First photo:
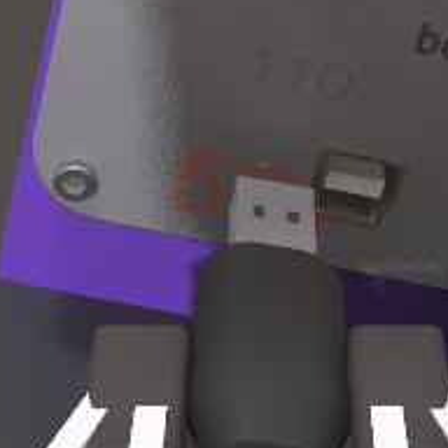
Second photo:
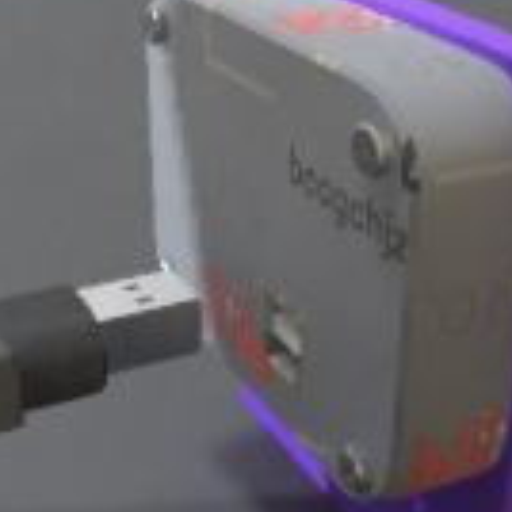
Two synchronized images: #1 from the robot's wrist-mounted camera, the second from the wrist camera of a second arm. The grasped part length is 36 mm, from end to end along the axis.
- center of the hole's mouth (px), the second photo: [280, 337]
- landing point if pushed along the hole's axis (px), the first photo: [268, 172]
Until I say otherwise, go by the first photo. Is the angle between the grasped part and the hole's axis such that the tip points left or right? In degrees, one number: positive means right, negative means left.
0.0
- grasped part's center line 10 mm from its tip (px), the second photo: [103, 332]
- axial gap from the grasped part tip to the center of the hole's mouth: 6.4 mm
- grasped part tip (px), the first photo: [268, 208]
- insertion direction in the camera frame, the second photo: [0.92, -0.24, 0.32]
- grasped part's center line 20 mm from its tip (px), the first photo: [268, 341]
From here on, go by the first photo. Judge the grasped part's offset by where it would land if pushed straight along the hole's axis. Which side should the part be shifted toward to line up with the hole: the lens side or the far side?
the far side
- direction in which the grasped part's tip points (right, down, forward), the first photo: [0.00, -0.39, 0.92]
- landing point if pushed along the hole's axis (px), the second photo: [240, 300]
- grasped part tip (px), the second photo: [188, 312]
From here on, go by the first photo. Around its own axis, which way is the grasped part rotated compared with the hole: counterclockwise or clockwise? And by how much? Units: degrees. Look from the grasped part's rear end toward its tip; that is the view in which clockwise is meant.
1.9° counterclockwise
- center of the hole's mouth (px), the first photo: [354, 189]
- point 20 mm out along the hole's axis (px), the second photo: [103, 382]
